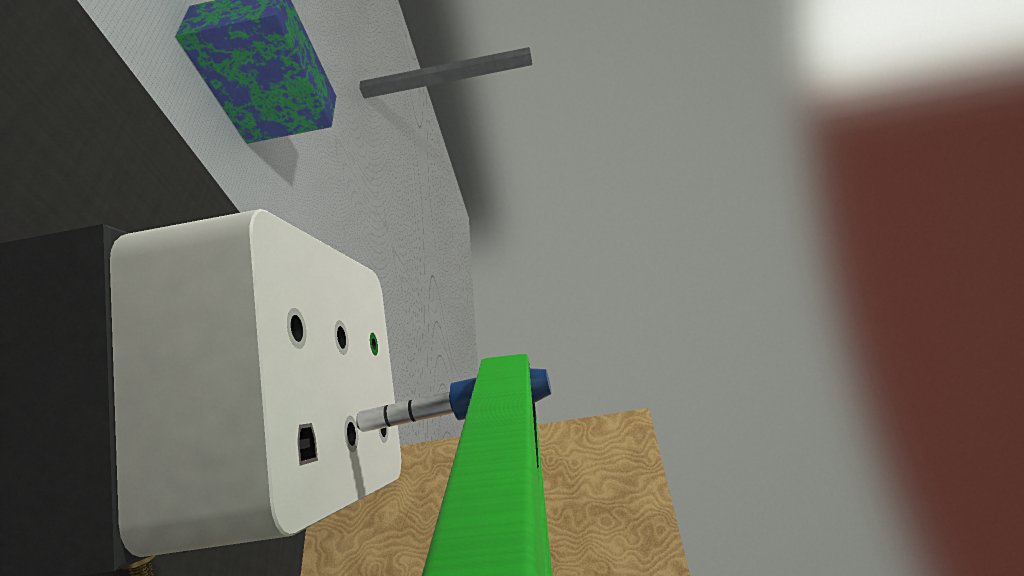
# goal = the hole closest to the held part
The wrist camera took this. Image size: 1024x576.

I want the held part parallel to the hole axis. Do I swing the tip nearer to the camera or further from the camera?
nearer
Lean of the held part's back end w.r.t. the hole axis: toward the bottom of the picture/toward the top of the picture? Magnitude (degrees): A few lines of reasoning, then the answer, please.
Tip at (359, 422)
50 mm back along its center line: (522, 387)
If it were straight, that would be at (524, 396)
The difference has a component of 9.4 px toward the top of the picture
At about 3.5 px/mm, that's 9.4 / 3.5 = 2.7 mm
Its back end leans asin(2.7 / 50) = 3° that way, so its tip points toward the bottom of the picture
So: 3° up
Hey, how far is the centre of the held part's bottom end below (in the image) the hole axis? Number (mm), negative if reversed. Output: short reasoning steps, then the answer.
Tip at (359, 422), hole at (351, 433)
Gap along the axis ≈ 3.5 mm
Pushed straight in, it lands at (347, 423)
Its miss has a component of 10.4 px toward the top of the picture
Scale that way ≈ 3.41 px/mm
Offset = 10.4 / 3.41 = 3.0 mm
So: -3.0
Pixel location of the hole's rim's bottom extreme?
(352, 445)
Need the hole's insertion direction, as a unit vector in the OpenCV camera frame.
[-0.98, 0.17, 0.08]
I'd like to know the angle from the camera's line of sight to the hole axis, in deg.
69
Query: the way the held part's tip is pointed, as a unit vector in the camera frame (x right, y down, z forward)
[-0.97, 0.23, 0.11]
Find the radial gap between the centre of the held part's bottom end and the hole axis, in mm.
3.8
